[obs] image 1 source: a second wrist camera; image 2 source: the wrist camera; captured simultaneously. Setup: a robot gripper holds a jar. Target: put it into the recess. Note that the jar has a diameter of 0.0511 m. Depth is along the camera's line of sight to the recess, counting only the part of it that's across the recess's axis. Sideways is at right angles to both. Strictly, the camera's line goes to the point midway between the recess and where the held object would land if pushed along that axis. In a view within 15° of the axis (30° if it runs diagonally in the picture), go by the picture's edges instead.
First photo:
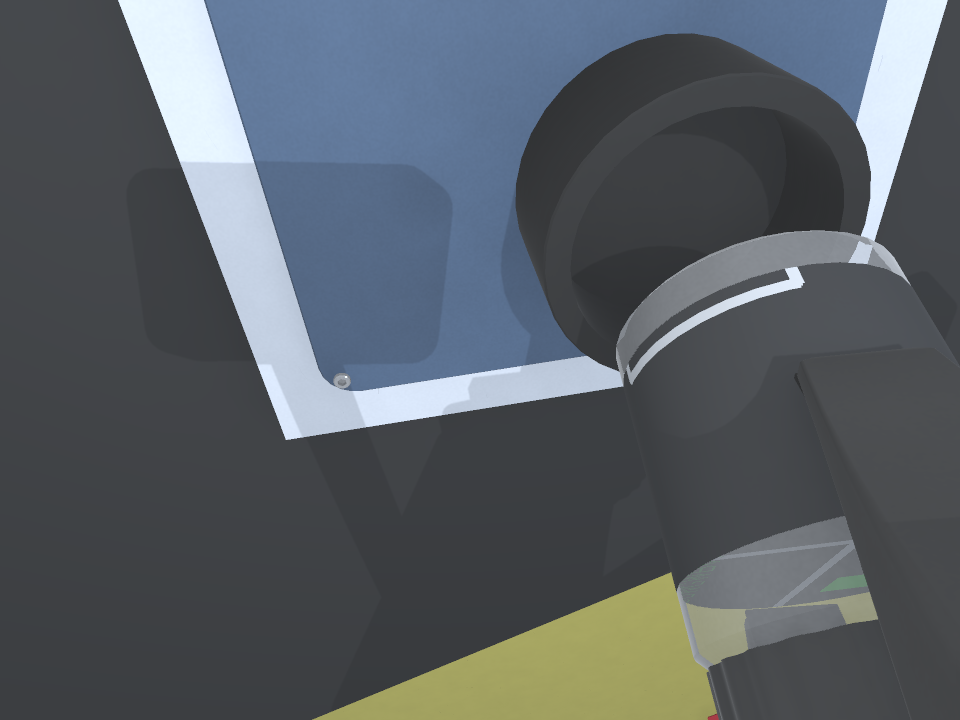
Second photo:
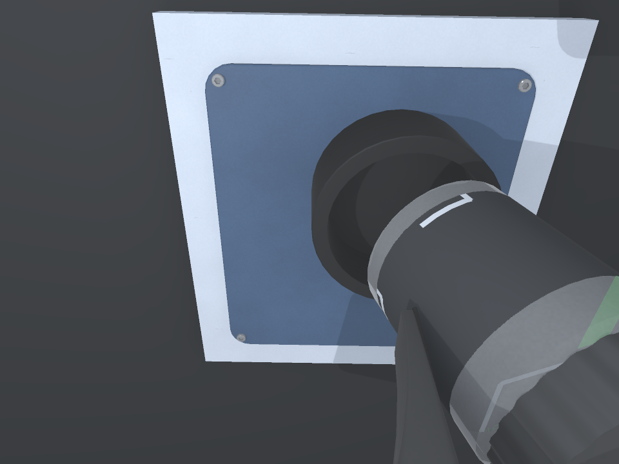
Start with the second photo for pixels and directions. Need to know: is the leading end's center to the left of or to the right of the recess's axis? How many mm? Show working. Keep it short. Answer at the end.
Leading end at (438, 250), recess at (406, 228)
Gap along the axis ≈ 16.7 mm
Pushed straight in, it lands at (426, 224)
Its miss has a component of 20.1 px right
Scale that way ≈ 2.9 px/mm
Offset = 20.1 / 2.9 = 6.9 mm
Answer: 6.9 mm right

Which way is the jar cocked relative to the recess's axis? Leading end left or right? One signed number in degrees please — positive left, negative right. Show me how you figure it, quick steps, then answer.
Leading end at (438, 250)
50 mm back along its center line: (558, 374)
If it were straight, that would be at (495, 374)
The difference has a component of 60.8 px right
At about 4.74 px/mm, that's 60.8 / 4.74 = 12.8 mm
Its back end leans asin(12.8 / 50) = 15° that way, so its leading end points left
Answer: 15

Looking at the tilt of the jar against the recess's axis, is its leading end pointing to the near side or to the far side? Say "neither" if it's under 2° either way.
near side
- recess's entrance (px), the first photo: (706, 248)
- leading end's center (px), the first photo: (747, 320)
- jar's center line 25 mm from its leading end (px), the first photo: (795, 437)
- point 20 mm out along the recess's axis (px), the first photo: (751, 301)
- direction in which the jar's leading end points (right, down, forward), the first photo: [-0.10, -0.83, 0.56]
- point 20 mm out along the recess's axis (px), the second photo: (418, 260)
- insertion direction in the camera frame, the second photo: [0.01, -0.51, 0.86]
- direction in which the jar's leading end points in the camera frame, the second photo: [-0.31, -0.53, 0.79]
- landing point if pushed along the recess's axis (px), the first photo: (711, 276)
